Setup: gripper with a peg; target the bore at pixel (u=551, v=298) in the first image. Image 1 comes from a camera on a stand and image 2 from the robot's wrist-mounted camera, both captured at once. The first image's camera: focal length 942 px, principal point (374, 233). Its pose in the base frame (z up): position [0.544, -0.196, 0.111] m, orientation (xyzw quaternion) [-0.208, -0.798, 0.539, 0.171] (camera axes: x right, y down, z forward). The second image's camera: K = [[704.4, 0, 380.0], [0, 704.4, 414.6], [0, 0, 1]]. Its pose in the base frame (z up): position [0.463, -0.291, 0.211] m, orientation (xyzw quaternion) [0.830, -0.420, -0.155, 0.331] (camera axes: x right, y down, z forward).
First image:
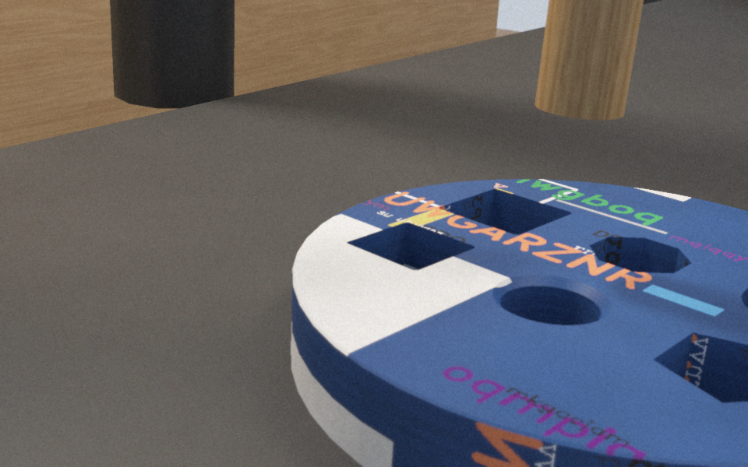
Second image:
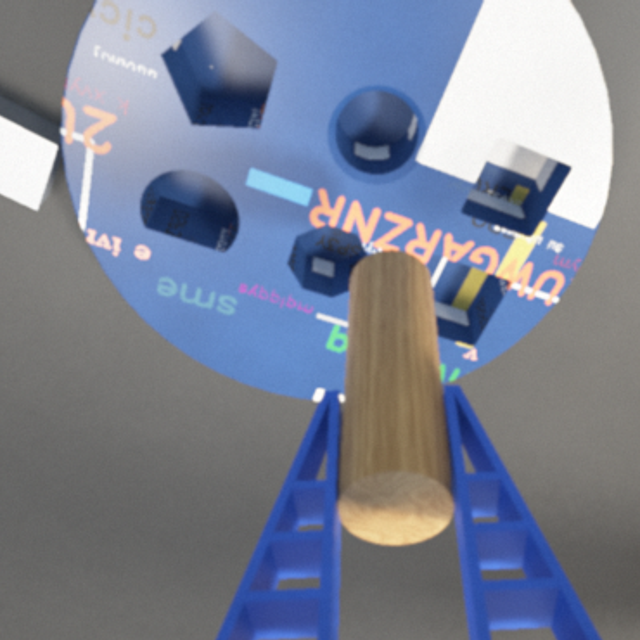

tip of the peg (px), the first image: (579, 109)
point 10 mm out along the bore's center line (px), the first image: (556, 257)
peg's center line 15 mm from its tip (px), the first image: (589, 44)
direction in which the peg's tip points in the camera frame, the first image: [-0.07, 0.93, 0.36]
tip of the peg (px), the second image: (390, 285)
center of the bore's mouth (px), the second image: (377, 137)
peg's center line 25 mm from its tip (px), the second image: (392, 348)
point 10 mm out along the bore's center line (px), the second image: (377, 152)
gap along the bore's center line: 38.9 mm
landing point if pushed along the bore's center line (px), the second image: (386, 212)
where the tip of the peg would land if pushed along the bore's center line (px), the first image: (559, 263)
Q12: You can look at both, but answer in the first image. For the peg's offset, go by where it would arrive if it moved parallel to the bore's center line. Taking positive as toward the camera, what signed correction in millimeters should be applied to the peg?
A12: +21.8 mm
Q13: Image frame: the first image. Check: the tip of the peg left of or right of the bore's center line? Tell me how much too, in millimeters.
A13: 0.7 mm right
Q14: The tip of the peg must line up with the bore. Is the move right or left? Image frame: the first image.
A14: left
